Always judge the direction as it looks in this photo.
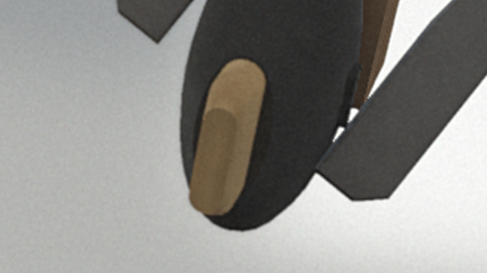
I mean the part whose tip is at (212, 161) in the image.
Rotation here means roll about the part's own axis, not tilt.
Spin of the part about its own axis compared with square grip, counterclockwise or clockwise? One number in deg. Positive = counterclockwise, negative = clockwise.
+26
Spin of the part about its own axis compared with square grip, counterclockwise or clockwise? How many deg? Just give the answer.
counterclockwise, 26°
